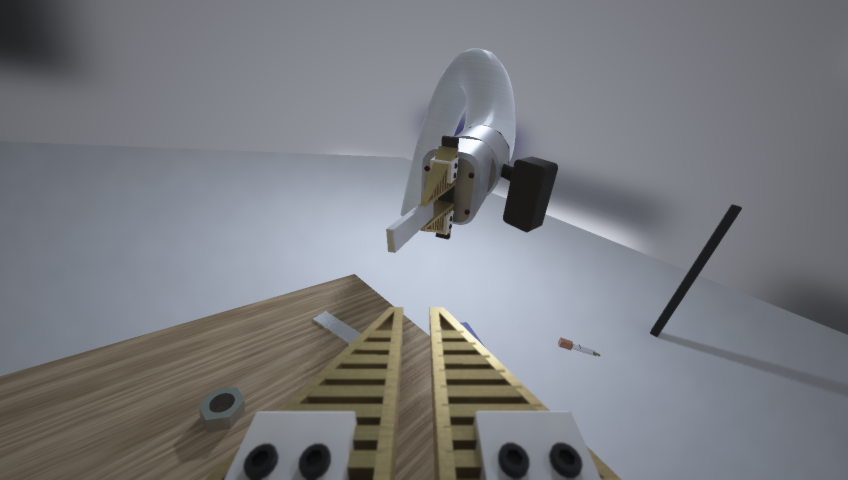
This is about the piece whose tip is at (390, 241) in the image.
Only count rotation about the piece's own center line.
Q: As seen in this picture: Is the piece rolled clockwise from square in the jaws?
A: no
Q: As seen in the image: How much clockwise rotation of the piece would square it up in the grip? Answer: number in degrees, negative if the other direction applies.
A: 7
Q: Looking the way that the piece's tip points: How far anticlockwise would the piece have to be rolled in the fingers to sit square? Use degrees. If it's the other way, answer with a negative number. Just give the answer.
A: 7
